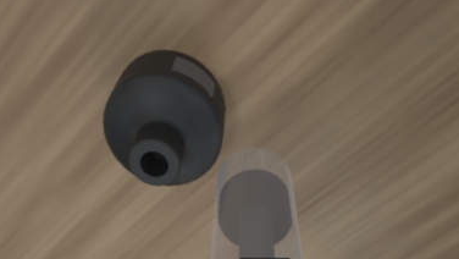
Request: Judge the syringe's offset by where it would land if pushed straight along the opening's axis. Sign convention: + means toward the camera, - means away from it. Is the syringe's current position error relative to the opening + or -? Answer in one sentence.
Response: The error is +.

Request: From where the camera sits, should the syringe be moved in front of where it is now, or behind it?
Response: behind

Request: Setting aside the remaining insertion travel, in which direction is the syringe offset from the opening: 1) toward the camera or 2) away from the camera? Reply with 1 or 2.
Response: 1

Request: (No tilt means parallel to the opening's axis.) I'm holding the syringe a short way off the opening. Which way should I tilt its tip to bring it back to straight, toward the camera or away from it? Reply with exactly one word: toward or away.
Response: toward

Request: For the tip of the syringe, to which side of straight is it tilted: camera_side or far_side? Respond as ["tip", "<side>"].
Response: ["tip", "far_side"]

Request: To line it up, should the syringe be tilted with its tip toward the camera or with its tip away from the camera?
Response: Tilt it 2° with its tip toward the camera.

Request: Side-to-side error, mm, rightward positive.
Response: 21.6 mm
